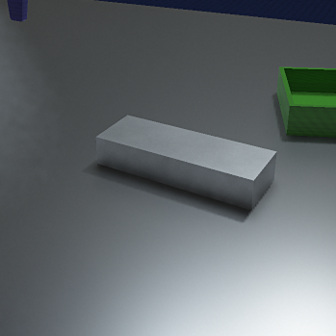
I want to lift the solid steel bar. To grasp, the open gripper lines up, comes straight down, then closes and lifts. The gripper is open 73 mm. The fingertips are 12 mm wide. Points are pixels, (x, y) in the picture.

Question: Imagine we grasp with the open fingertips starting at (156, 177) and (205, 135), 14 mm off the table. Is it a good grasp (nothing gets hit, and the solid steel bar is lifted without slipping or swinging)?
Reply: Yes
